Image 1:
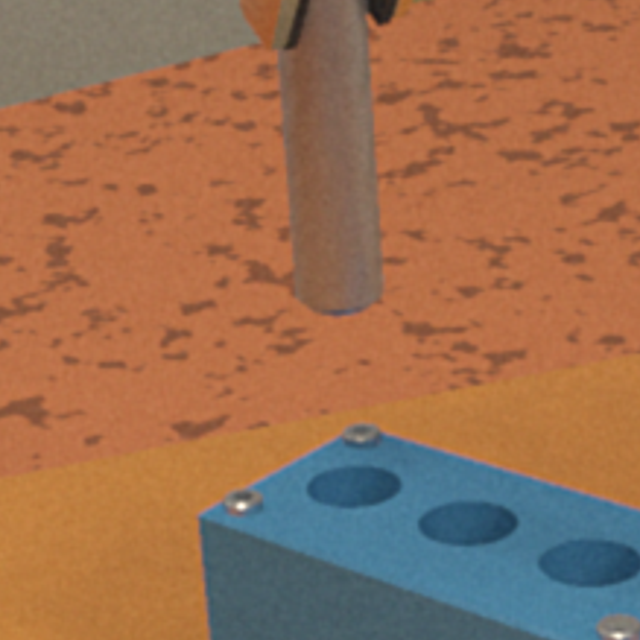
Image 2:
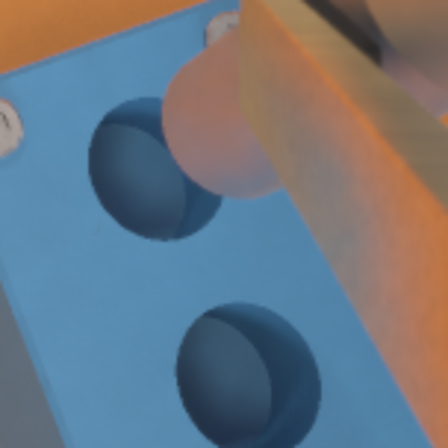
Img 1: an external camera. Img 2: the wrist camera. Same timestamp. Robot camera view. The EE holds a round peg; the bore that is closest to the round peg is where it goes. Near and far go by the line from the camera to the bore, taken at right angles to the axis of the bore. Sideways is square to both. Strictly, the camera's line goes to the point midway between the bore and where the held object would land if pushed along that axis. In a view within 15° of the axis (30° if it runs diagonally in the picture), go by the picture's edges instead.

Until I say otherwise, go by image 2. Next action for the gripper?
It's lined up and straight, so guide it straight in.
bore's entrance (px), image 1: [354, 486]
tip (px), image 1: [340, 303]
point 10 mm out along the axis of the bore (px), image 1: [350, 433]
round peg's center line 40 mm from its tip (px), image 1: [324, 73]
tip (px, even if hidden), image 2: [229, 126]
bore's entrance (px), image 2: [156, 168]
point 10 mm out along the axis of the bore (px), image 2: [176, 155]
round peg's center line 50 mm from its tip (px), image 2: [390, 29]
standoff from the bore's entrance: 33.8 mm
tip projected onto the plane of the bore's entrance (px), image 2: [154, 172]
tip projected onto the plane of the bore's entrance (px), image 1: [354, 488]
